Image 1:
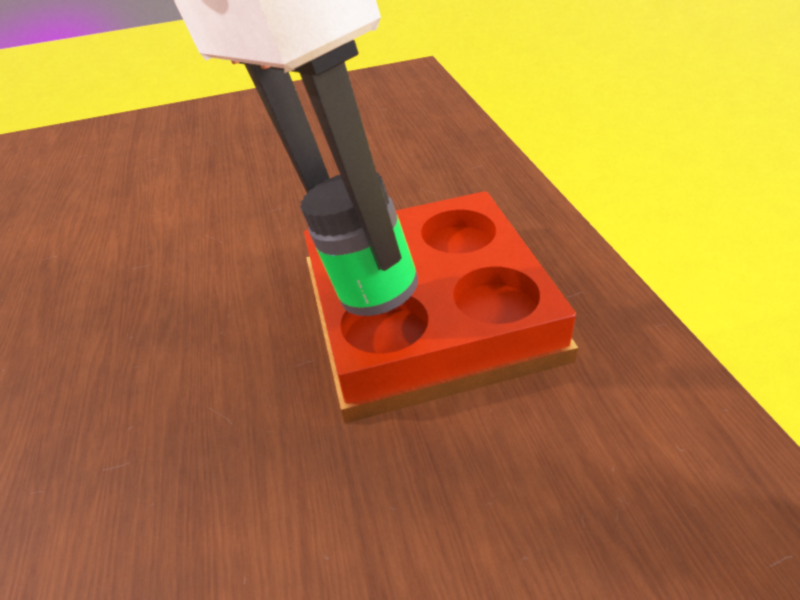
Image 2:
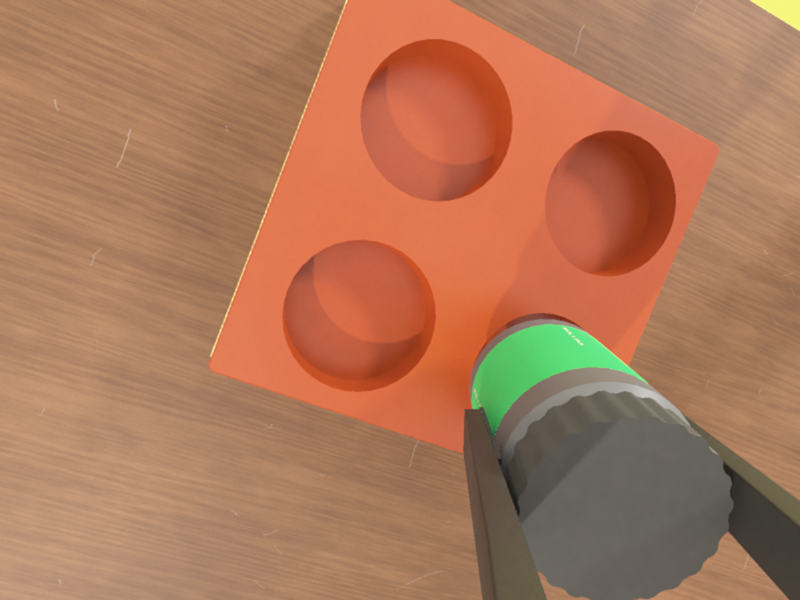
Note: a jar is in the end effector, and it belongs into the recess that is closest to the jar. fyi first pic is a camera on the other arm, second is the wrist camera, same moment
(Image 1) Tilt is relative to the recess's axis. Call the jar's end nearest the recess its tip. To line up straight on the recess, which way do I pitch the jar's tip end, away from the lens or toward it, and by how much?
Away from the lens, 6°
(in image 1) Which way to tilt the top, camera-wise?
Toward the camera.
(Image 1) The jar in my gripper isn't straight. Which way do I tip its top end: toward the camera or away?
Toward the camera.
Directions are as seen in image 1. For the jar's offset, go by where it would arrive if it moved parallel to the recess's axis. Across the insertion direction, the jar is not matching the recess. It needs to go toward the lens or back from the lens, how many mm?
Toward the lens, 8.5 mm.
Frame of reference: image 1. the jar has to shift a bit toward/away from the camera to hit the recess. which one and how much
toward, 8.5 mm
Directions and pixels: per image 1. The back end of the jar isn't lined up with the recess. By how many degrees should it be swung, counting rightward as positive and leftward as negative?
+11°
